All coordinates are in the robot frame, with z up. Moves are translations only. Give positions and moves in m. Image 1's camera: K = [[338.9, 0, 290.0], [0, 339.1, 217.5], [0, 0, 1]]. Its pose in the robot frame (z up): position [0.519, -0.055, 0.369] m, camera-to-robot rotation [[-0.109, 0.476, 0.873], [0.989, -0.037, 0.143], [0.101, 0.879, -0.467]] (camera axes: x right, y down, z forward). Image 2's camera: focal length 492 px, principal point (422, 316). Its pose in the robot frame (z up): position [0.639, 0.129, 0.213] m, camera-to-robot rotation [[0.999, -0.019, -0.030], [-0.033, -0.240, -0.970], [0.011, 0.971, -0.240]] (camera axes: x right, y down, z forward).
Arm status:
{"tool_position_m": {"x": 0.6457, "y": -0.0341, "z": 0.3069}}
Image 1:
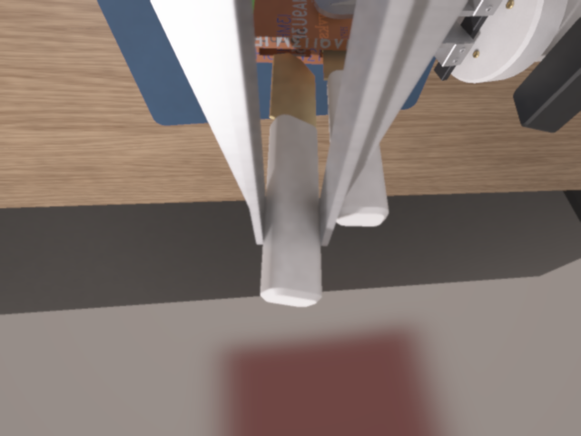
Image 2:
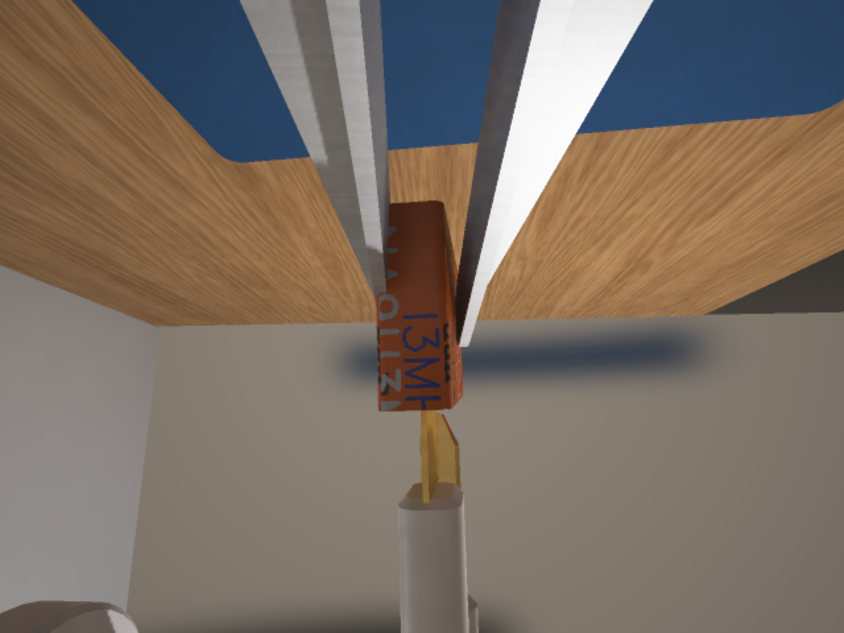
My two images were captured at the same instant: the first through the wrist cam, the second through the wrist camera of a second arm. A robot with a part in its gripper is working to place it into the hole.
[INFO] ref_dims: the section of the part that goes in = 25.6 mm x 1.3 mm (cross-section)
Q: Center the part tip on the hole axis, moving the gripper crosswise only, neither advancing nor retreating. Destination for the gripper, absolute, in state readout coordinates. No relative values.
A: {"x": 0.6467, "y": -0.0394, "z": 0.3063}

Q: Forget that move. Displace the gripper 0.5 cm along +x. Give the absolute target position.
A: {"x": 0.6507, "y": -0.0341, "z": 0.3069}
